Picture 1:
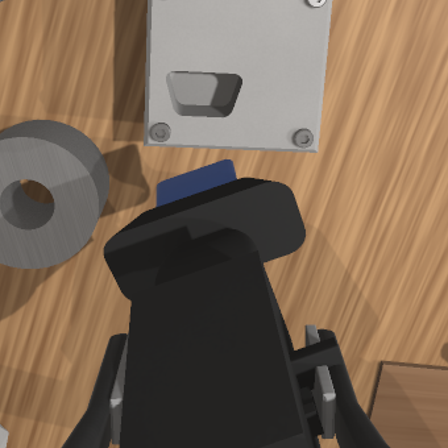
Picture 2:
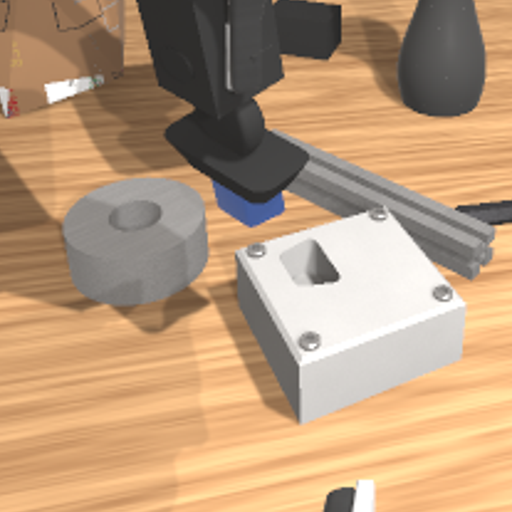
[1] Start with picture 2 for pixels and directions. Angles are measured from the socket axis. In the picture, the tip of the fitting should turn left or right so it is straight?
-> left
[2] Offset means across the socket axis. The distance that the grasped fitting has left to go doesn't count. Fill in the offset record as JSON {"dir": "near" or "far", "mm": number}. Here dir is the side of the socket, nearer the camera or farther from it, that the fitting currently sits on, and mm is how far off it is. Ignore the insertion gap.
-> {"dir": "near", "mm": 6.3}
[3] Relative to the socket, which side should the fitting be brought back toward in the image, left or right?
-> Right
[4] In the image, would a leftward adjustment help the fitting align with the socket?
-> No
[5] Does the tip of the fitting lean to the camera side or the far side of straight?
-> It leans to the far side, by 7°.
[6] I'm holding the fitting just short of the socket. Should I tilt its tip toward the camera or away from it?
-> Toward the camera.
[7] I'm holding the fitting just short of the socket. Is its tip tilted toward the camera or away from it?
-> Away from the camera.
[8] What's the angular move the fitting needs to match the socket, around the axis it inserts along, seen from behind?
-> 22 degrees clockwise
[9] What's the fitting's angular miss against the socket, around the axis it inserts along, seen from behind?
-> 22 degrees counterclockwise
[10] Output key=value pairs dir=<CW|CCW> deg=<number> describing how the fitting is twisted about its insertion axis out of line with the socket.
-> dir=CCW deg=22
